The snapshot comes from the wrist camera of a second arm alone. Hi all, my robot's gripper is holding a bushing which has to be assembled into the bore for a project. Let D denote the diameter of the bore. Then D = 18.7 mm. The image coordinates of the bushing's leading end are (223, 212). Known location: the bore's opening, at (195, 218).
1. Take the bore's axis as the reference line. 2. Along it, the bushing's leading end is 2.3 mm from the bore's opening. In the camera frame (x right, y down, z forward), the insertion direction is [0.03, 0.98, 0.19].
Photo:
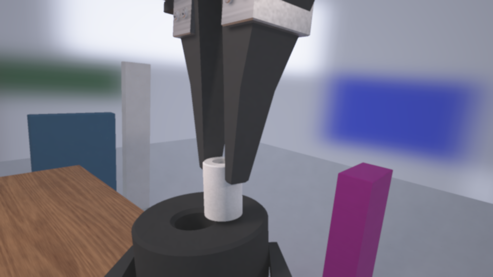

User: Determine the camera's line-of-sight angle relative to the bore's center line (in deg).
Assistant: 64°
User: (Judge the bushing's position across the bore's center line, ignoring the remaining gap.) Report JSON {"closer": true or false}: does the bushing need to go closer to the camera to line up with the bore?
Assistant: {"closer": false}
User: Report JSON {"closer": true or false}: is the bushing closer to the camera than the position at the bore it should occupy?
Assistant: {"closer": true}
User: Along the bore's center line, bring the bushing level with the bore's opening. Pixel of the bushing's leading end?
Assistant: (223, 217)
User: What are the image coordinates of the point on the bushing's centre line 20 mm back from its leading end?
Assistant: (222, 169)
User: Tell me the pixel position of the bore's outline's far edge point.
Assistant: (195, 209)
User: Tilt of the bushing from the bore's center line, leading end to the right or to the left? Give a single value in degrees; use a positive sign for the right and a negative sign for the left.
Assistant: -1
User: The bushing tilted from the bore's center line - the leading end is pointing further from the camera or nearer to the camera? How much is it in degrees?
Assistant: 0°
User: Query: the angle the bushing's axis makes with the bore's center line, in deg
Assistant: 1°
